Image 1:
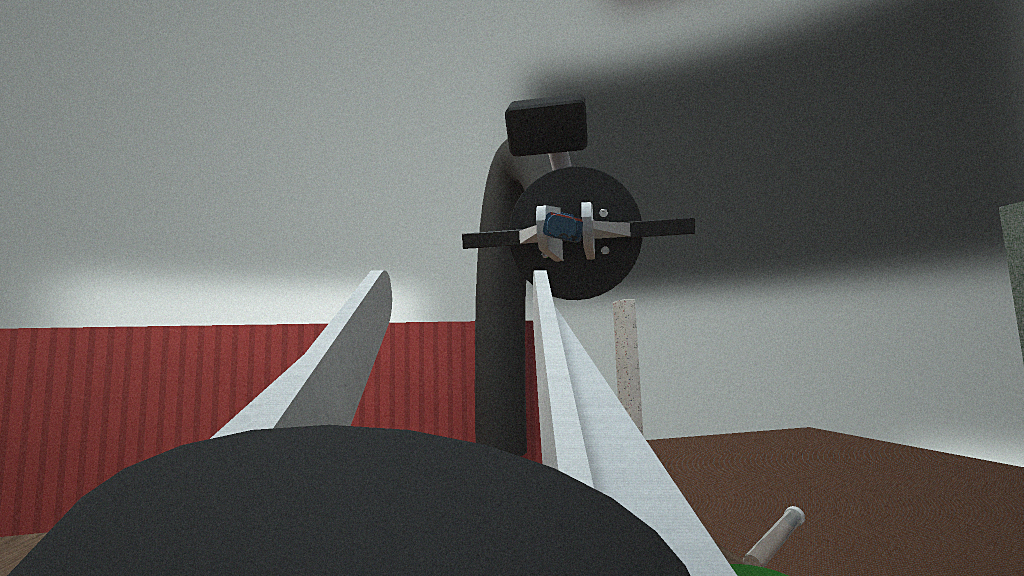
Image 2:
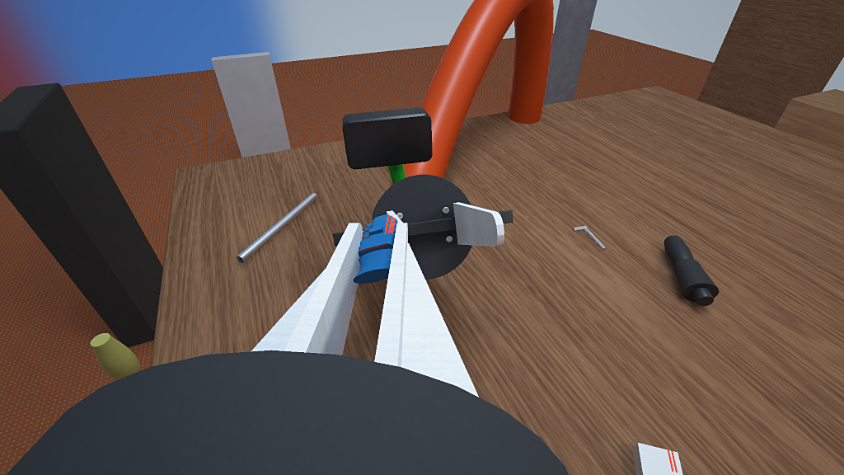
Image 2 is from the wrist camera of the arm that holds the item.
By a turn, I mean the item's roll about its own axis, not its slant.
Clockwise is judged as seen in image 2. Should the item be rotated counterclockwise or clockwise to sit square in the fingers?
clockwise
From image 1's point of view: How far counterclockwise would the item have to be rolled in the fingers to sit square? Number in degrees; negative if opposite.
16.1
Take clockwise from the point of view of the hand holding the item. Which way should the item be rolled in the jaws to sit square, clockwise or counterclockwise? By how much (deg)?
clockwise, 16.1 degrees
